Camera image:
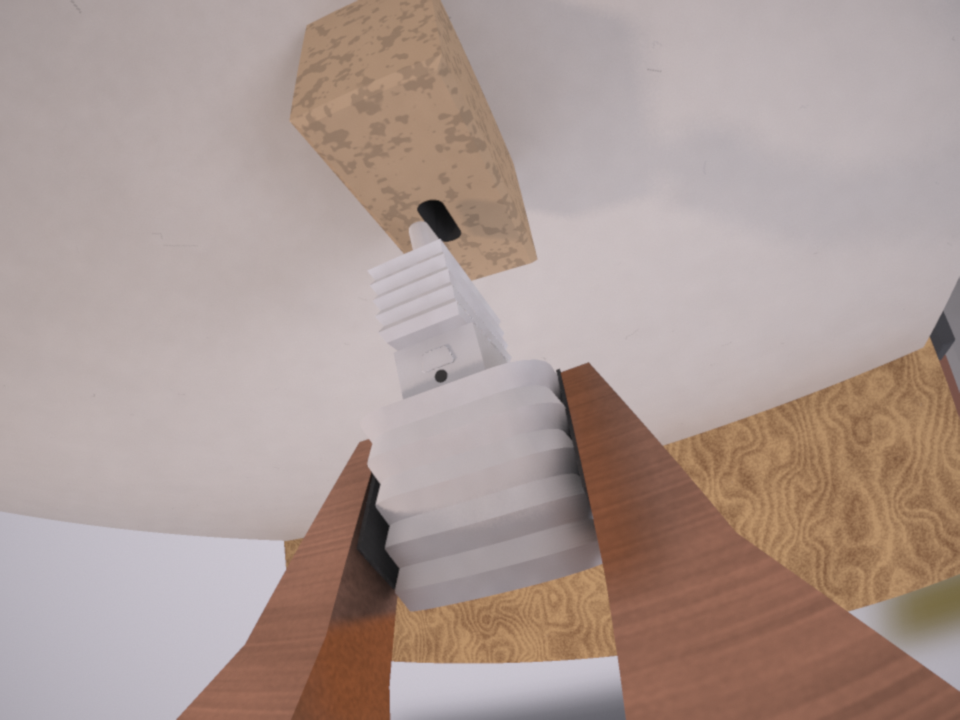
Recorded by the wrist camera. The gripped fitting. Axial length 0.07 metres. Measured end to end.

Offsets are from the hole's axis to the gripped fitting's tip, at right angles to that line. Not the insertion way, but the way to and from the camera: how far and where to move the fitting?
3.5 mm farther from the camera
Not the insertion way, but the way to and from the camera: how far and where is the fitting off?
3.5 mm too close to the camera
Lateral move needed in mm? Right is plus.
3.1 mm
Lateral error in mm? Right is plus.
-3.1 mm
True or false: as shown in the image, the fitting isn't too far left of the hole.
False
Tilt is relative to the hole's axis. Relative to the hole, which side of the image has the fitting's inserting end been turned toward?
Left
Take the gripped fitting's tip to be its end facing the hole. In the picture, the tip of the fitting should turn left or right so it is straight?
right
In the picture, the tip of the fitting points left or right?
left
